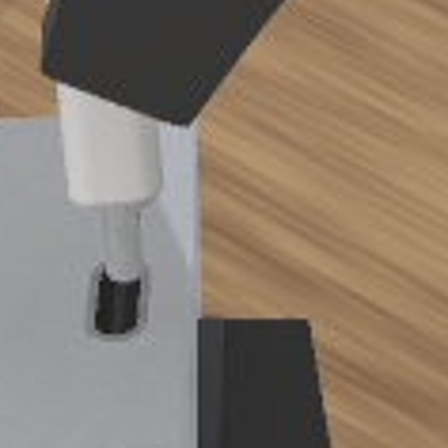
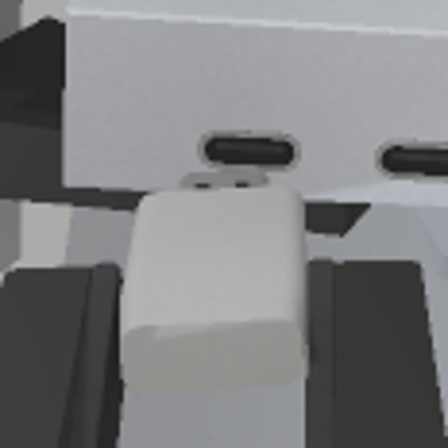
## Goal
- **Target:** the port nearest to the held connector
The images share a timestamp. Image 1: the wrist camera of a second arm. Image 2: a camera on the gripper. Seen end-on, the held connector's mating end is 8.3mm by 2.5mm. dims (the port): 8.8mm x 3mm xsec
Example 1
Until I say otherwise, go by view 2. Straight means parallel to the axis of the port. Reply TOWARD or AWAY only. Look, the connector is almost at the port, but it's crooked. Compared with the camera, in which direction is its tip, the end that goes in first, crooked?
AWAY
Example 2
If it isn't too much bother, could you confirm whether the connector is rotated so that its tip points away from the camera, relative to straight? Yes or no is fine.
Yes
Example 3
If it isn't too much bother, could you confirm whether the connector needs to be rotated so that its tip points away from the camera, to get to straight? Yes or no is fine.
No
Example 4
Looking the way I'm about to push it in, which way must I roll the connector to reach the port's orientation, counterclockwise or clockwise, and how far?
Clockwise, 4.9°.
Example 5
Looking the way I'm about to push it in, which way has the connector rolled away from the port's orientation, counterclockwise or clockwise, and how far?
Counterclockwise, 4.9°.
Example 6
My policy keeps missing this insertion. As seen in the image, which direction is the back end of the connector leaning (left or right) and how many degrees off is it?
Right, 2.7 degrees
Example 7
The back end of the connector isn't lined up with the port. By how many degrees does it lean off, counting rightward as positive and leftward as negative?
+2.7°
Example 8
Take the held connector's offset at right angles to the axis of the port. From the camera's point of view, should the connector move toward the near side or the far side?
Toward the near side.
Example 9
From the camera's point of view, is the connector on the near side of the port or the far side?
The far side.
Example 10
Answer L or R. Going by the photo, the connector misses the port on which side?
L
